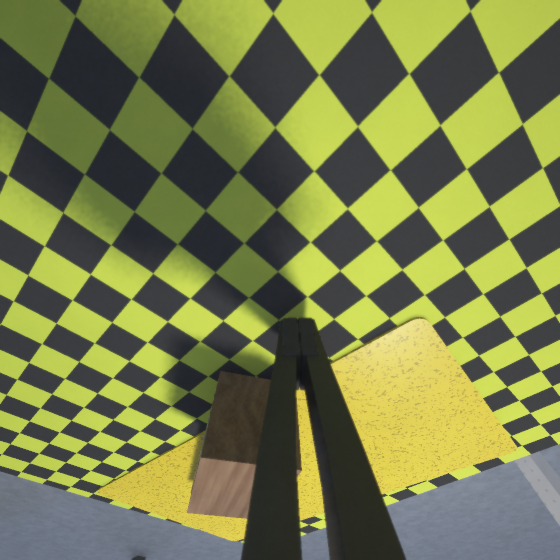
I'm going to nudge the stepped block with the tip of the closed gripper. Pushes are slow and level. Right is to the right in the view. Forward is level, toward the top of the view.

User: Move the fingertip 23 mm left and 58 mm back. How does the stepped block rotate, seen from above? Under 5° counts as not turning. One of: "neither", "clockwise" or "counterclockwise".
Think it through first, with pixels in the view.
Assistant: The push goes from (296, 335) to (260, 397).
In the view, it goes mostly down.
The center of mass is at (239, 450). Projected to the push's height, it's at (242, 429).
The push's line passes through the center of mass.
Pushing down, through the center of mass, slides it with almost no turn.
Answer: neither
